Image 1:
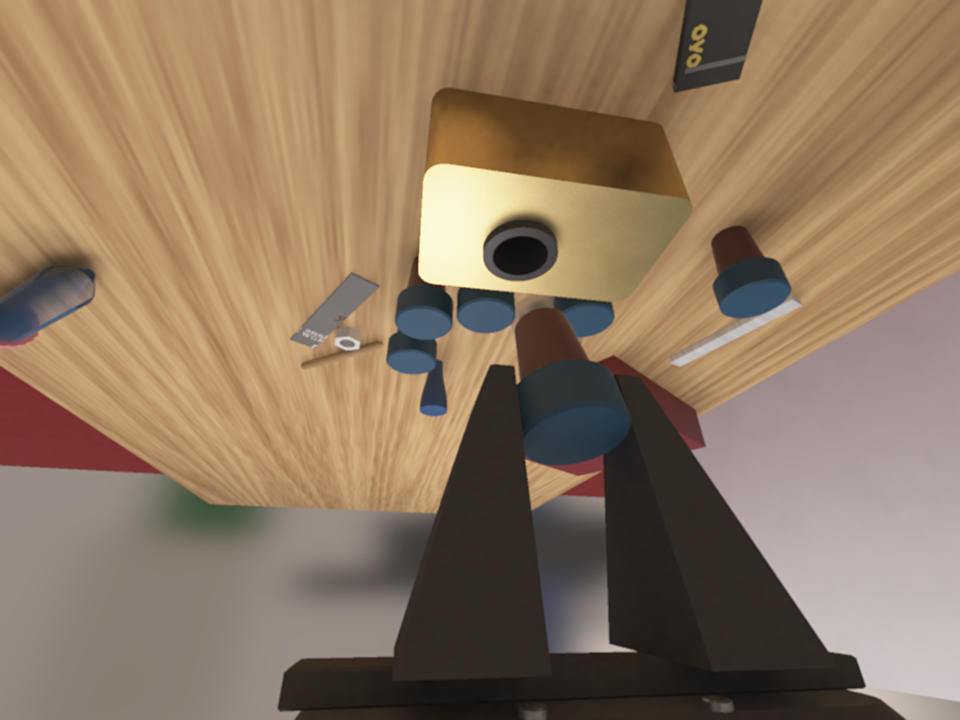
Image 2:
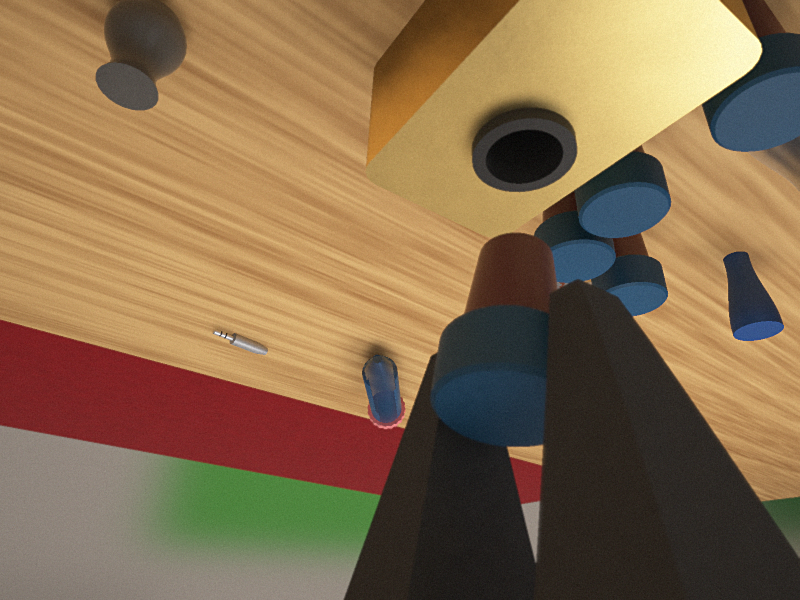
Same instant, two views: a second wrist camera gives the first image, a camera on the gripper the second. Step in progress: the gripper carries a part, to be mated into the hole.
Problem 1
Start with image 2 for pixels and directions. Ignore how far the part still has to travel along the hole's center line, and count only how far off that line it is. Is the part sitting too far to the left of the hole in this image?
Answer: Yes
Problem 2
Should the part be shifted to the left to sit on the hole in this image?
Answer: No
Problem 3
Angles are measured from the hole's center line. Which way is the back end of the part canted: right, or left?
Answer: It's canted left.
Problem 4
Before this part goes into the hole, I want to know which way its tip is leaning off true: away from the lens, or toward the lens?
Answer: Away from the lens
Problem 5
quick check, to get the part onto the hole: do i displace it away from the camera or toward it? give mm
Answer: away from the camera, 8.5 mm
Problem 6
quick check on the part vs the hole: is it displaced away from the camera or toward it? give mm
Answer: toward the camera, 8.5 mm
